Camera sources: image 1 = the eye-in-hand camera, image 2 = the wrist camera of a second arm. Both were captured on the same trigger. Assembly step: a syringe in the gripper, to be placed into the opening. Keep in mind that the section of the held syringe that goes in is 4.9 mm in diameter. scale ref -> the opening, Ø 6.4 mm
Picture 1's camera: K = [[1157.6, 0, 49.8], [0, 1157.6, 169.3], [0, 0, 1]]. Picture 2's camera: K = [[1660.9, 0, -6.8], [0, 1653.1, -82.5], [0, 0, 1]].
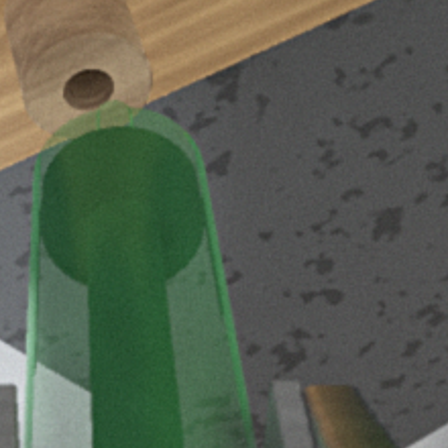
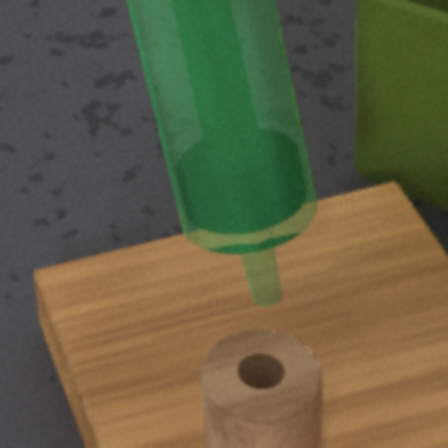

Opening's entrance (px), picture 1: [88, 90]
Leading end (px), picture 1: [114, 115]
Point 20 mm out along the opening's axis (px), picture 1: [123, 200]
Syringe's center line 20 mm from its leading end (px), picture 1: [121, 218]
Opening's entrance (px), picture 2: [261, 371]
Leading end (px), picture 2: [268, 297]
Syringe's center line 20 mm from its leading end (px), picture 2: [239, 170]
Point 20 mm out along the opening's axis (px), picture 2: [257, 261]
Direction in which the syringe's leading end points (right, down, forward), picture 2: [0.24, 0.90, 0.35]
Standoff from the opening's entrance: 10 mm
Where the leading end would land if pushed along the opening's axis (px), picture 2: [269, 350]
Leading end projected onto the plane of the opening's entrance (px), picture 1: [97, 63]

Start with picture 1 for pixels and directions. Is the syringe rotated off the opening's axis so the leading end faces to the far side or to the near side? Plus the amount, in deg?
10.6° to the far side

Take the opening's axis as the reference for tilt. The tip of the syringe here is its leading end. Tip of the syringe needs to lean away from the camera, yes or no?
No

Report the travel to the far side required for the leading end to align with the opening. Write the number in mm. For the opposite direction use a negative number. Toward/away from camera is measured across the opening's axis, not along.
3

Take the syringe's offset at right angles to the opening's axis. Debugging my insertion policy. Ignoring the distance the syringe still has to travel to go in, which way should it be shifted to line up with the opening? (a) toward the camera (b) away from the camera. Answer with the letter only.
b

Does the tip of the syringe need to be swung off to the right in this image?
No.

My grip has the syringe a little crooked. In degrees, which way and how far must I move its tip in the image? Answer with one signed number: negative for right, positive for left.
7.3°

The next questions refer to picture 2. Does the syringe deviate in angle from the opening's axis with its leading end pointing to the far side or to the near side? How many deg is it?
8.9° to the near side

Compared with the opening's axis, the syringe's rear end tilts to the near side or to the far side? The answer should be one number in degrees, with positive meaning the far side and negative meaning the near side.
8.9

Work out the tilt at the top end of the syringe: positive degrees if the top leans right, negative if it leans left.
-9.3°

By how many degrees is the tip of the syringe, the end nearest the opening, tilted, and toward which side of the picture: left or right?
9.3° to the right

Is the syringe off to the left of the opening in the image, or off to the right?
It's off to the right.

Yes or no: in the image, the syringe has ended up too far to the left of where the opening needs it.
No
